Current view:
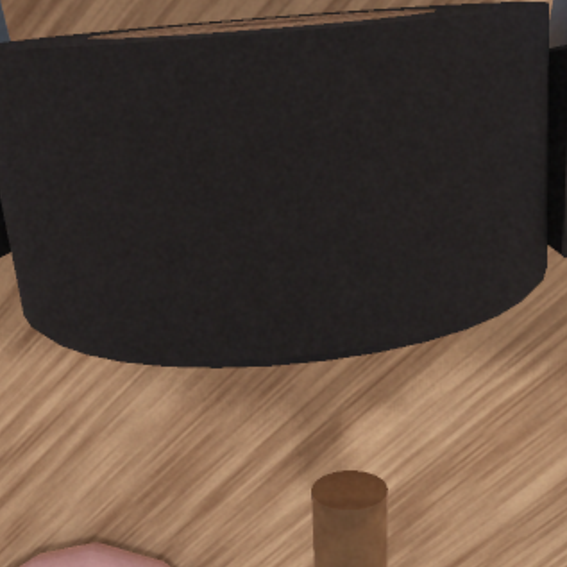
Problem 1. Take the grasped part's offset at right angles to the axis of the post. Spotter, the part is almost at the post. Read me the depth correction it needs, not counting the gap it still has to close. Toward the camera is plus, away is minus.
-2.3 mm

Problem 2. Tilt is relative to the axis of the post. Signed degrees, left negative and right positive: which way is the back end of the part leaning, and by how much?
-3°

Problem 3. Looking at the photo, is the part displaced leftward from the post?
Yes

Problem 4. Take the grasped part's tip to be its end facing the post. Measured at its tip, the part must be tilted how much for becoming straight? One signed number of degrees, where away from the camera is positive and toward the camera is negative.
+4°

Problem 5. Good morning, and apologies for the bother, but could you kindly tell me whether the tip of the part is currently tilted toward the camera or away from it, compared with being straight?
Toward

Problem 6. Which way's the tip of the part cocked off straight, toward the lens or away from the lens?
Toward
